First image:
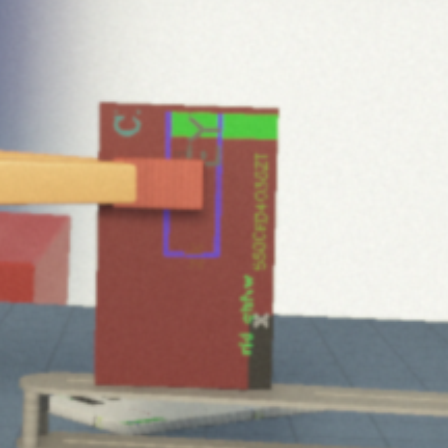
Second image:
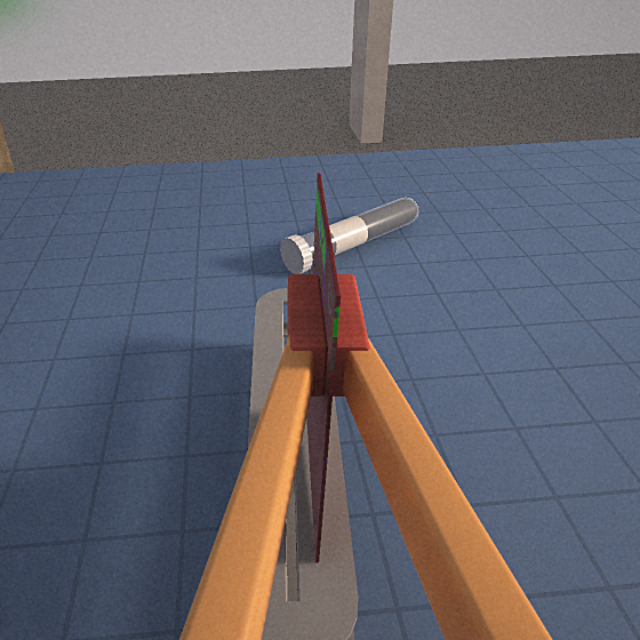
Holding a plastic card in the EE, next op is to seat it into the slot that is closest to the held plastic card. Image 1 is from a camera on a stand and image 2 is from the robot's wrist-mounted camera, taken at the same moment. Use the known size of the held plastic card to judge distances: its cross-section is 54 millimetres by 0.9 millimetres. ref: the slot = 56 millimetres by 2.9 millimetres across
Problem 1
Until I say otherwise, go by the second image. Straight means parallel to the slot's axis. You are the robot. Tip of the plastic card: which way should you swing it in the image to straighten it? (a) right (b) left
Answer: a
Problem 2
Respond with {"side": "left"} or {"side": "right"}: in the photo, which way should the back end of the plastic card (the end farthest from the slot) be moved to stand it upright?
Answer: {"side": "left"}
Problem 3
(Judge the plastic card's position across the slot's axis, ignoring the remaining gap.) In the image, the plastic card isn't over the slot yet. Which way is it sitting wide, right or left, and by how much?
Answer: Right, 6.2 mm
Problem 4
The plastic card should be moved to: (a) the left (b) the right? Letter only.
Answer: a
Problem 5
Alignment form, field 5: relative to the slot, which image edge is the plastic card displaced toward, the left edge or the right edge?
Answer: Right edge
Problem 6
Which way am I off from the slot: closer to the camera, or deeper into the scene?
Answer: Deeper into the scene.
